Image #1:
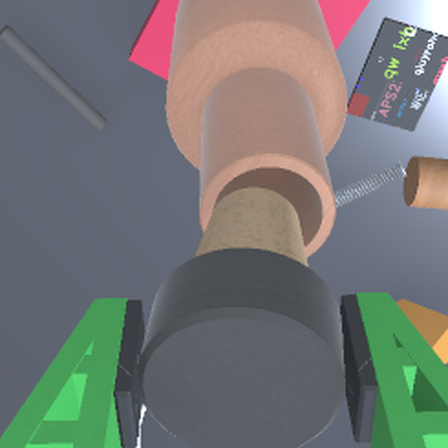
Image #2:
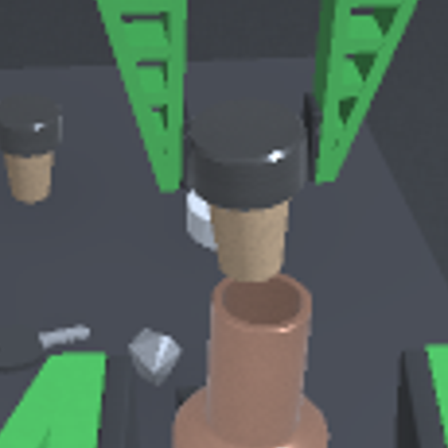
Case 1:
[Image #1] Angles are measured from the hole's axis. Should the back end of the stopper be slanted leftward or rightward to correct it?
It should be slanted rightward.
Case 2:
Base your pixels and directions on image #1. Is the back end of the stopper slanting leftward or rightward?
It slants leftward.
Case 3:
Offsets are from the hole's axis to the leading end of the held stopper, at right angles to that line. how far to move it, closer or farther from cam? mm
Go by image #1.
farther, 4 mm
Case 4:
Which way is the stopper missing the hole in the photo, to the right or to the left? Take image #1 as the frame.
It's missing it to the left.
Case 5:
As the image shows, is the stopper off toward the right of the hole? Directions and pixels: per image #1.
No
